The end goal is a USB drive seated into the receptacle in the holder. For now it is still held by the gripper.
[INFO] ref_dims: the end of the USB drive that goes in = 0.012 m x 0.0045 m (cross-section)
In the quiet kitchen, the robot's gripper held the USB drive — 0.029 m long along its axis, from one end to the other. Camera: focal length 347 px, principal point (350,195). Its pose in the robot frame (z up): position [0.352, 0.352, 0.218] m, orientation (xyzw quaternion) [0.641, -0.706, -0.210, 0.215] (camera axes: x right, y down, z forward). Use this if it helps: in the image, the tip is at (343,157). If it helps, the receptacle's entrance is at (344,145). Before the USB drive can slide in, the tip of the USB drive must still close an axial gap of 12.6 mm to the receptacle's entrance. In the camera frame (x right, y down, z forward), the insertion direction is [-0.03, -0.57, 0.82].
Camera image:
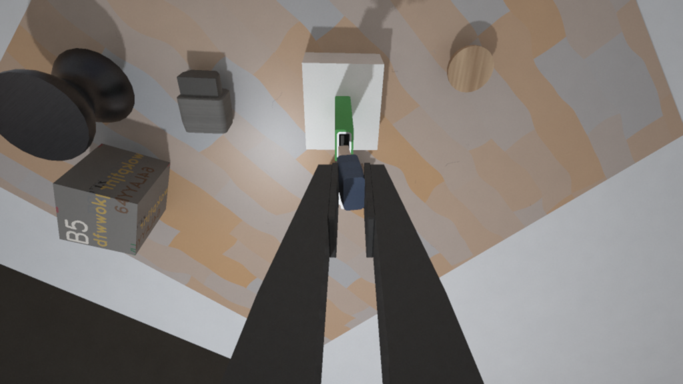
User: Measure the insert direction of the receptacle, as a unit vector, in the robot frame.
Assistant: [0.00, 0.00, -1.00]

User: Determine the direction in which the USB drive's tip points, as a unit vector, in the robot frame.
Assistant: [0.00, 0.12, -0.99]

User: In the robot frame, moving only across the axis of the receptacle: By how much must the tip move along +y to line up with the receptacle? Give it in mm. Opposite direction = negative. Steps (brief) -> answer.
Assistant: Move right ≈ 0.6 mm, along [-0.06, -1.00, 0.00]
Move to the far side ≈ 0.5 mm, along [-1.00, 0.06, 0.00]
y: 0.6 × -1.0 + 0.5 × 0.06 = -0.6 mm
So: -0.6

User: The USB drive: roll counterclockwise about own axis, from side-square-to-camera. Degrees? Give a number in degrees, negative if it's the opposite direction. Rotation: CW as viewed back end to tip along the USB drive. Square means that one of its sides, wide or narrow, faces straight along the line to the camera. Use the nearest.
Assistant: -14

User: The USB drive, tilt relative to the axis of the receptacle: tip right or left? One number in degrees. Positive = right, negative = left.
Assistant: -7

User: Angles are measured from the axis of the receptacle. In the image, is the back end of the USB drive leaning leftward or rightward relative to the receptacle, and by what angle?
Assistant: Rightward, 7°

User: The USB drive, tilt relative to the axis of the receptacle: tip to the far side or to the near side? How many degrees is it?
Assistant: 0°
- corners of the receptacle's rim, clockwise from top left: (338,133), (349,133), (349,157), (338,157)
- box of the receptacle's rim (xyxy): [338, 133, 349, 157]
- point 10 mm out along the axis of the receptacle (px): (344,155)
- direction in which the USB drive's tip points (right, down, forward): [-0.15, -0.56, 0.82]
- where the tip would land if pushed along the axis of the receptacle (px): (342,144)
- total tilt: 7°
